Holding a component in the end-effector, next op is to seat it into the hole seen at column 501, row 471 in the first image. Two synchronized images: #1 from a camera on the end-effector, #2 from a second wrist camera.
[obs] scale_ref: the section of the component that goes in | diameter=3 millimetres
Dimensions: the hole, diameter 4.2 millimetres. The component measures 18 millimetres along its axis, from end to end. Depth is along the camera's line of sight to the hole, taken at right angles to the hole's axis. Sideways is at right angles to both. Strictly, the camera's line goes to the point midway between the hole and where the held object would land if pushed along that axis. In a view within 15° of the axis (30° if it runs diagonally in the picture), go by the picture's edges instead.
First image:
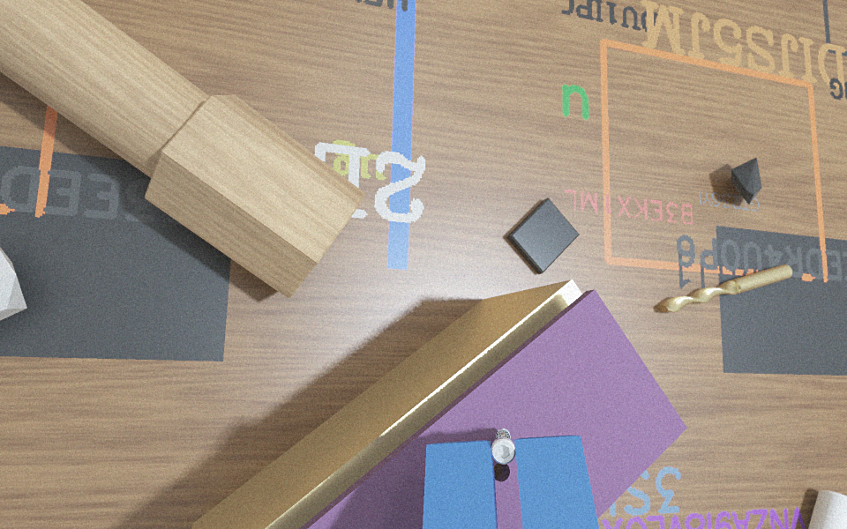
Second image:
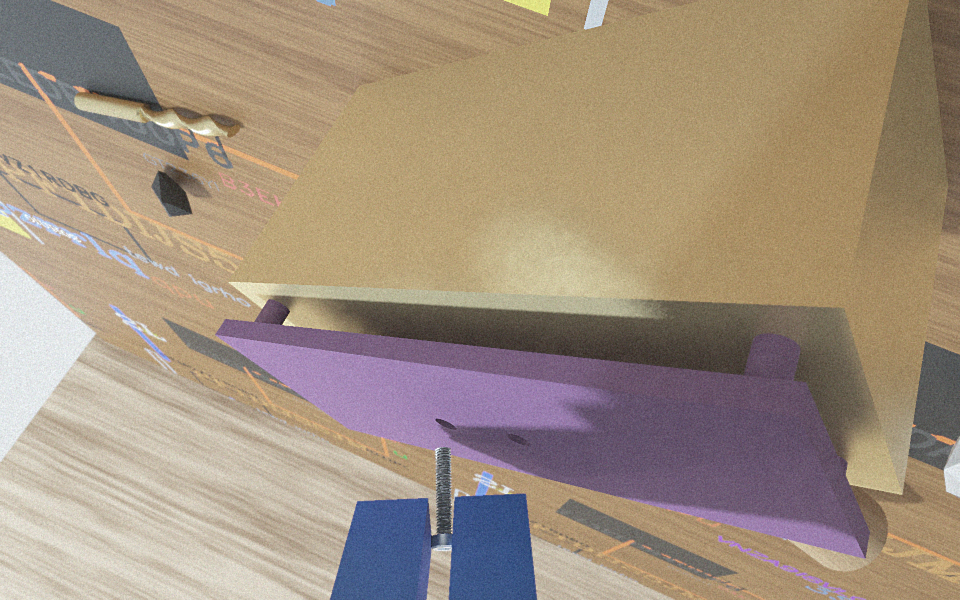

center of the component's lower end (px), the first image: [503, 435]
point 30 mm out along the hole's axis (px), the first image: [575, 503]
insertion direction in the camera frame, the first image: [-0.30, 0.14, 0.94]
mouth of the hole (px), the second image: [445, 424]
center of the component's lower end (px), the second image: [443, 448]
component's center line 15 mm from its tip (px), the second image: [444, 532]
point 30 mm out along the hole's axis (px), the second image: [367, 593]
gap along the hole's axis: 2.4 mm
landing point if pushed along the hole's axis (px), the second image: [448, 437]
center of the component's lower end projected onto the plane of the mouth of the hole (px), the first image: [498, 433]
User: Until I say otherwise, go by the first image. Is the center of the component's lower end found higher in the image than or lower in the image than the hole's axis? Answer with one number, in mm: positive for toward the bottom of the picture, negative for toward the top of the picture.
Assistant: -7.4
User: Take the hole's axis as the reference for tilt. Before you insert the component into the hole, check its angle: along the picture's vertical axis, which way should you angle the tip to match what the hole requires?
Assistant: Down
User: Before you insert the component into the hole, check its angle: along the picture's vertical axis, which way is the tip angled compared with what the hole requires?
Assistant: Up
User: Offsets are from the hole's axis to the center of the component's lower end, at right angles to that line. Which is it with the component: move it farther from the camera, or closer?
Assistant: Move it farther from the camera, 3.2 mm.
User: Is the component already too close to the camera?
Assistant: Yes
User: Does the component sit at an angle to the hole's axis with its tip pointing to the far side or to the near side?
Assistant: far side
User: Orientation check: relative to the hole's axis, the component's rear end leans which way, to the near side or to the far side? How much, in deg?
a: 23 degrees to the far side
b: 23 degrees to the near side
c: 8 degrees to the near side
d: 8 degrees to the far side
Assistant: b
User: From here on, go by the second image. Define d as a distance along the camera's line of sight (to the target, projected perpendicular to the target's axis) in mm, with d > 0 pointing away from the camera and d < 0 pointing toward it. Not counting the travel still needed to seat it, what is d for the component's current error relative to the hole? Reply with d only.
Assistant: 8.0
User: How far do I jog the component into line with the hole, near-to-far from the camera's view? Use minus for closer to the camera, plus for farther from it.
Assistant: -8.0 mm
